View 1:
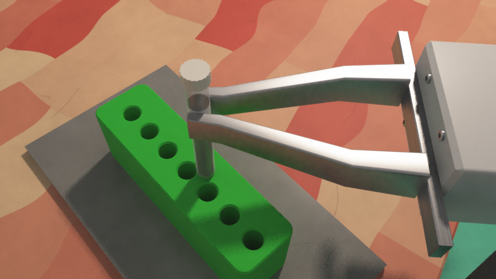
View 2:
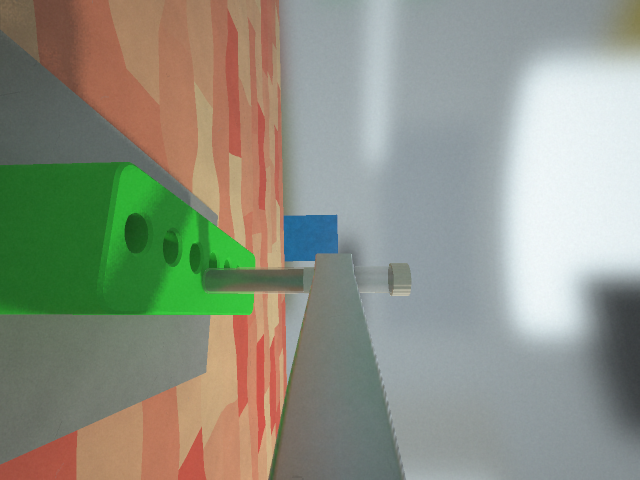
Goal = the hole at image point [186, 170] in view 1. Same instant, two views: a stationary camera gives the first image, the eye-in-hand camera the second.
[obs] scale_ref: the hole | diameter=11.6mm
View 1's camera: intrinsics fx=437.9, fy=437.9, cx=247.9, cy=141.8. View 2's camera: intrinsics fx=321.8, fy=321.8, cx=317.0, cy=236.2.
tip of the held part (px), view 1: [205, 171]
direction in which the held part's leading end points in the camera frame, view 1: [-0.02, 0.58, 0.82]
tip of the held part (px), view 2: [206, 280]
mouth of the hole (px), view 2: [214, 264]
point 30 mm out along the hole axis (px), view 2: [279, 264]
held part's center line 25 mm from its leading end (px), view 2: [264, 280]
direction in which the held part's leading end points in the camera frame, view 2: [-1.00, 0.01, 0.05]
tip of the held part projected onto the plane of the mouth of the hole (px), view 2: [206, 280]
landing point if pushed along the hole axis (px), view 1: [205, 171]

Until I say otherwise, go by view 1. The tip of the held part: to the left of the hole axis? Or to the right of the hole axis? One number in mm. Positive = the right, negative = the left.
+11.2

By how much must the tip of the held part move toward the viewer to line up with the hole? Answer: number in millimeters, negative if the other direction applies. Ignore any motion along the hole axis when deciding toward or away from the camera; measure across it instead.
-2.4
